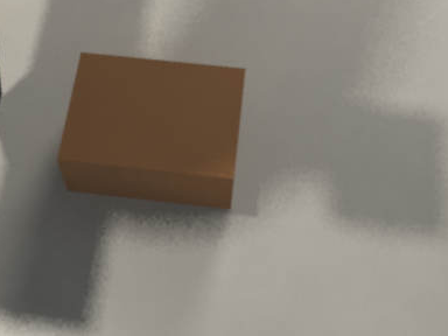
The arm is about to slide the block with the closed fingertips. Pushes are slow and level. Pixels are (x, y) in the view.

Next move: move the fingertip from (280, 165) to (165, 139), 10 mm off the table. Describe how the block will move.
It slides along with almost no turn.
